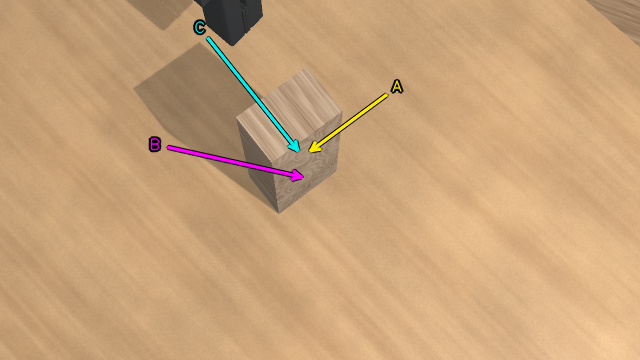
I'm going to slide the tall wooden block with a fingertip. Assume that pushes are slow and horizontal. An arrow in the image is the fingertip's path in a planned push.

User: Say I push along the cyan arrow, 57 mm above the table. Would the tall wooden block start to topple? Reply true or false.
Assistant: true
